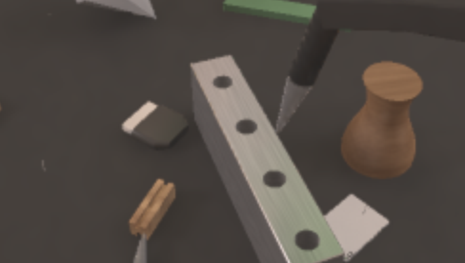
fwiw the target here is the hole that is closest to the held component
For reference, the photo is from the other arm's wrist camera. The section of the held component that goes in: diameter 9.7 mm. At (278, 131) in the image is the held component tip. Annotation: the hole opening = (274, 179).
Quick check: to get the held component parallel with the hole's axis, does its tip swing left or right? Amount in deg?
14° right
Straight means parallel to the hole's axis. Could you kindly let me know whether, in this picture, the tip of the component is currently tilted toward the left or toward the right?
The tip is tilted toward the left.
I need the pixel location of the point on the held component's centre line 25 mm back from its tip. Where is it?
(297, 87)
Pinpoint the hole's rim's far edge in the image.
(274, 170)
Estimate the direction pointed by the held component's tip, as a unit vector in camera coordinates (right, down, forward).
[-0.27, 0.60, 0.75]
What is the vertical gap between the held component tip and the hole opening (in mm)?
29.1
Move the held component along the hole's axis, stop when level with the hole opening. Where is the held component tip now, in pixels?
(275, 180)
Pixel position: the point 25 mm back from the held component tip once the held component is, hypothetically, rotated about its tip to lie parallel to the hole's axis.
(280, 81)
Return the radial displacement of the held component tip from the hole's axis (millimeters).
0.8
